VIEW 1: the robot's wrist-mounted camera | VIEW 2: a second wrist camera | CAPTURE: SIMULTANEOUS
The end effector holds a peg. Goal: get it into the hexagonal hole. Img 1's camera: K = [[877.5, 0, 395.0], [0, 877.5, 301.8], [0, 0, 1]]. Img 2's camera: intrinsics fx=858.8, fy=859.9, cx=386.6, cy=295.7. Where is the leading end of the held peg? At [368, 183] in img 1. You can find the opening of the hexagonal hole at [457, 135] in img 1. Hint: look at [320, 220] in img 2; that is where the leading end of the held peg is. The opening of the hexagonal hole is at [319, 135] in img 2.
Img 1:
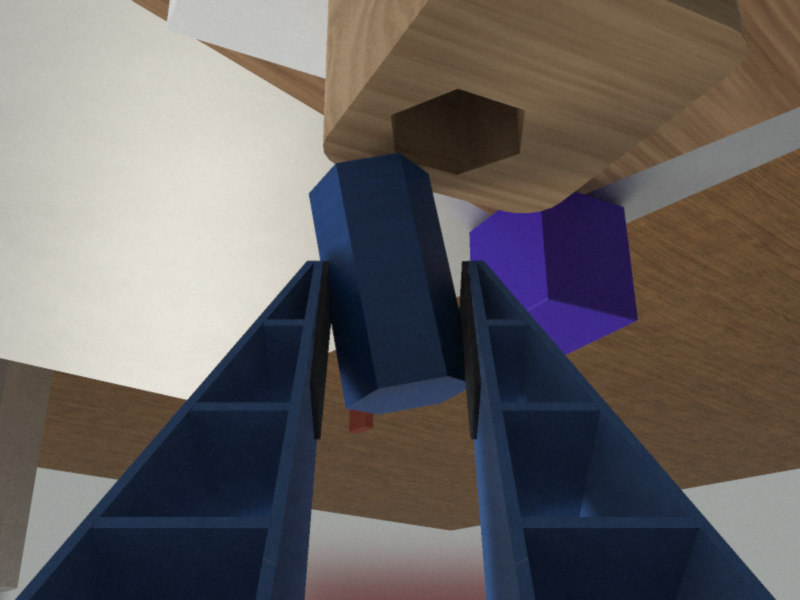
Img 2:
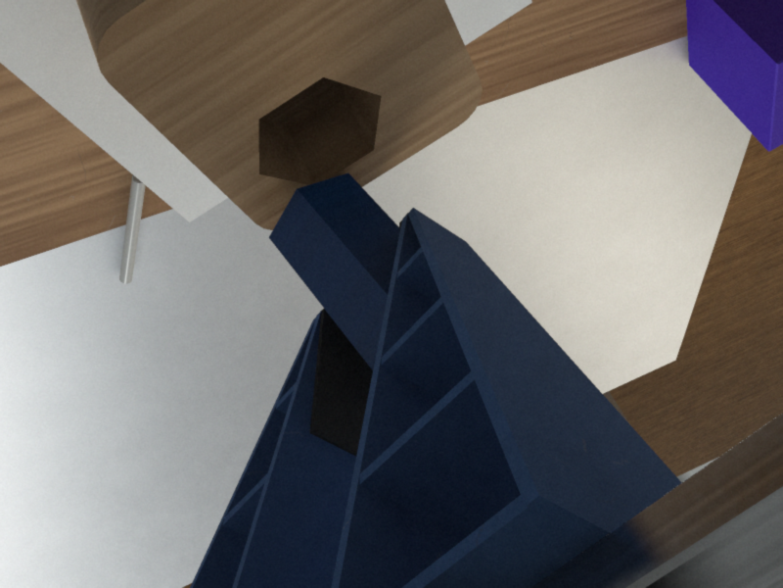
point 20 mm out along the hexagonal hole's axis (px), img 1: [460, 230]
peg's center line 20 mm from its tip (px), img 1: [387, 278]
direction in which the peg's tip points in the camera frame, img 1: [-0.19, -0.93, 0.32]
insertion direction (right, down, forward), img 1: [0.00, -0.91, 0.40]
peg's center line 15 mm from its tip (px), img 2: [358, 265]
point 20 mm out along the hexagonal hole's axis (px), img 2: [358, 210]
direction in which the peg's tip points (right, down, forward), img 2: [-0.54, -0.64, 0.55]
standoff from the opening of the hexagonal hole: 3.8 mm
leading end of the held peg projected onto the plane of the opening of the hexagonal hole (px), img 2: [313, 207]
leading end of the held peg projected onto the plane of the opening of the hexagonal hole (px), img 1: [369, 166]
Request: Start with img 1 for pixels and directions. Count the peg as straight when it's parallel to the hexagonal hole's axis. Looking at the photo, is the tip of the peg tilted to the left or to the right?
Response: To the left.
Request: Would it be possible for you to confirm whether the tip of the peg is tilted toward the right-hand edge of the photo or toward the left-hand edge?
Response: It is tilted toward the left-hand edge.
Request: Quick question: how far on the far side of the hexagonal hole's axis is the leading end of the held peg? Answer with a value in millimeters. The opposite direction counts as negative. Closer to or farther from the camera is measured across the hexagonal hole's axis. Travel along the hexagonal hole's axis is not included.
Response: 10.3
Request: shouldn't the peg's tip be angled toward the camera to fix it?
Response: no
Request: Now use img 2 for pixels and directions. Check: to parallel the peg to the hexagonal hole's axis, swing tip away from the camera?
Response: no
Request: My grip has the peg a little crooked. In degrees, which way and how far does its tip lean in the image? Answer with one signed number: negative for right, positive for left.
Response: 11°
